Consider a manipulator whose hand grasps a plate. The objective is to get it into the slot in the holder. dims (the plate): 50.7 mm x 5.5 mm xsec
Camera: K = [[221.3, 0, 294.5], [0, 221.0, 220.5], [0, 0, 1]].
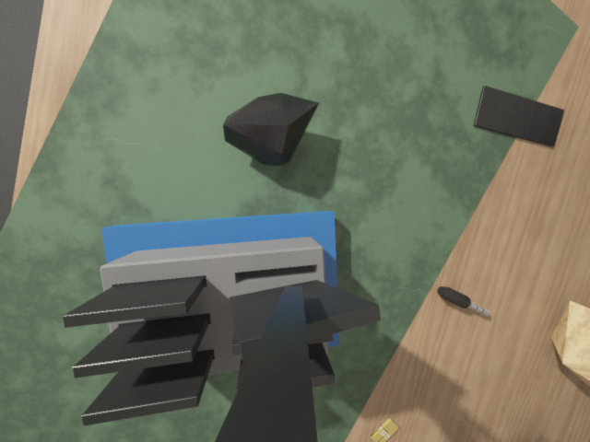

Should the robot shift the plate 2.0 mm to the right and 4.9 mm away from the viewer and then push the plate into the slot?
No. That move goes the wrong way. Tilt the plate's back end 13° to the left and 9° away from the viewer, pivoting on its leading end. Shift the plate 2.0 mm to the right and 4.9 mm toward the viewer. Then slide it straight in.
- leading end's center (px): [276, 292]
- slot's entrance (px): [277, 273]
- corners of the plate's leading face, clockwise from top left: [229, 296], [316, 279], [317, 288], [230, 307]
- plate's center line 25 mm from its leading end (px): [290, 304]
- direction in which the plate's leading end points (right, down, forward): [-0.33, 0.08, 0.94]
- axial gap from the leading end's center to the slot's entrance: 16.2 mm
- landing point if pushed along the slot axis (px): [275, 281]
